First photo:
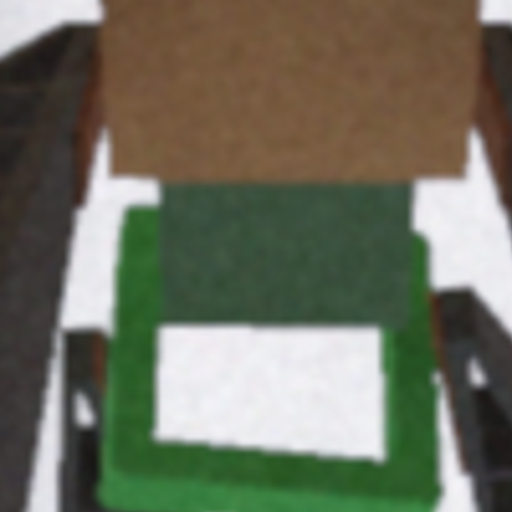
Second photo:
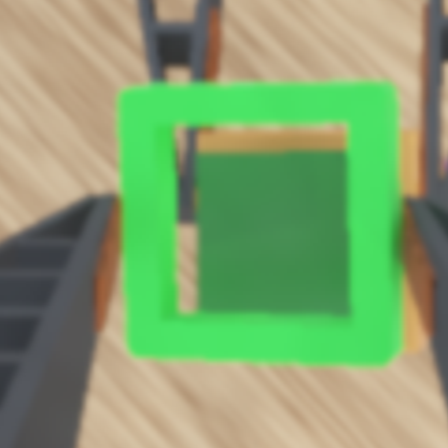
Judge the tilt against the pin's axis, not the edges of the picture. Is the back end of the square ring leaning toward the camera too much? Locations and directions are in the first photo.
No

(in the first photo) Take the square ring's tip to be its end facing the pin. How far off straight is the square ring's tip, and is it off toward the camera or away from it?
8°, toward the camera

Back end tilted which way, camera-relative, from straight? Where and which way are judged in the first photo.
Away from the camera.

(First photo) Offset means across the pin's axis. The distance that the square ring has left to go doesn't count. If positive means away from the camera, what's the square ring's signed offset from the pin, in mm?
-2.3 mm

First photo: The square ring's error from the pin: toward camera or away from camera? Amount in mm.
Toward camera, 2.3 mm.

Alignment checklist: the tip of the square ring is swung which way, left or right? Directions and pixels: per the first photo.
right

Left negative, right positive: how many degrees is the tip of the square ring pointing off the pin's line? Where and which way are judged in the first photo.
9°
